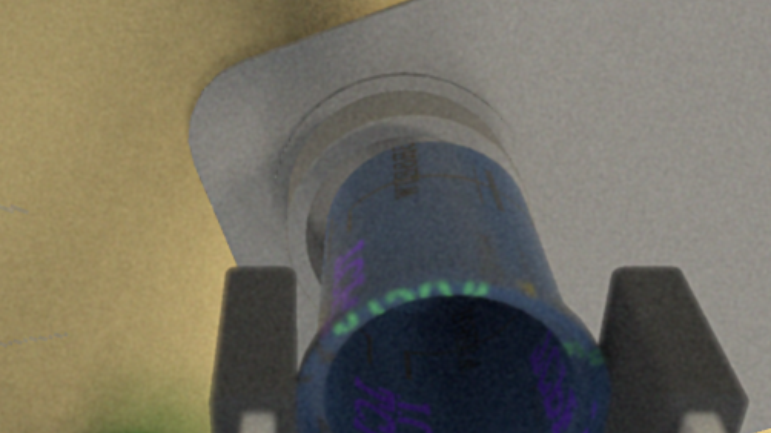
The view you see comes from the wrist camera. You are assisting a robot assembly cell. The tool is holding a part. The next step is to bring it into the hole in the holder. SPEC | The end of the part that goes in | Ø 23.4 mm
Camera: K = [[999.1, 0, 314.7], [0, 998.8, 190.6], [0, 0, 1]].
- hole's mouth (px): [409, 236]
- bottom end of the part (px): [427, 232]
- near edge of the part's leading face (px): [403, 144]
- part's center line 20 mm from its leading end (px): [441, 337]
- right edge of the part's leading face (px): [527, 211]
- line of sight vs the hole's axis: 23°
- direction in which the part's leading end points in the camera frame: [0.03, -0.47, 0.88]
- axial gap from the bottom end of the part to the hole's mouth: 14 mm
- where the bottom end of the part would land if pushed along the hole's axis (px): [415, 193]
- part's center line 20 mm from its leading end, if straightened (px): [449, 309]

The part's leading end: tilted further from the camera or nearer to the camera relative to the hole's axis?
nearer

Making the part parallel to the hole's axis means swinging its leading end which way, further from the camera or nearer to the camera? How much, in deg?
8° further

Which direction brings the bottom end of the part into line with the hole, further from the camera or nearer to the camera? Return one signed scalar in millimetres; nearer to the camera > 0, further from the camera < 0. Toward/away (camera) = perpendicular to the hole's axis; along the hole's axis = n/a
-6

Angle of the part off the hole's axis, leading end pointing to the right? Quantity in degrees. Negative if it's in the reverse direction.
4

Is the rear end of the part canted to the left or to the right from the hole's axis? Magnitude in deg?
4° left
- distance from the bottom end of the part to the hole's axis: 6 mm
